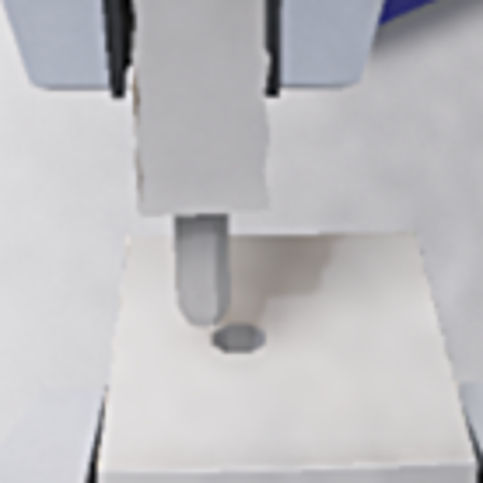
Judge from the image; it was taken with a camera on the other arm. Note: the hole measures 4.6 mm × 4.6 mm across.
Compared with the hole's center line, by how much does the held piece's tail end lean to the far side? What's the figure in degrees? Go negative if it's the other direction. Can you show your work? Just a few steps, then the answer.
Leading end at [204, 319]
20 mm back along its center line: [196, 79]
If it were straight, that would be at [196, 84]
The difference has a component of 4.6 px to the far side
At about 5.11 px/mm, that's 4.6 / 5.11 = 0.9 mm
Its tail end leans asin(0.9 / 20) = 3° that way, so its leading end points to the near side
Final answer: 3

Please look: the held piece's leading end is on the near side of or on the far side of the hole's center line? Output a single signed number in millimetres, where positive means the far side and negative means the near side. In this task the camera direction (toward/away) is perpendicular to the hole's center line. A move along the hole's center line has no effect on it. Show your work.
Leading end at [204, 319], hole at [238, 338]
Gap along the axis ≈ 5.5 mm
Pushed straight in, it lands at [206, 377]
Its miss has a component of 37.7 px to the near side
Scale that way ≈ 6.64 px/mm
Offset = 37.7 / 6.64 = 5.7 mm
Final answer: -5.7

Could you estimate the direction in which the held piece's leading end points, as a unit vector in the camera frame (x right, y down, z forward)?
[-0.02, 0.96, 0.29]

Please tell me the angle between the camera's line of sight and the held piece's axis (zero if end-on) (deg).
61

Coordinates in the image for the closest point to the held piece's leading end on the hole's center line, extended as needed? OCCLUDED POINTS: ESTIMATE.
[237, 282]
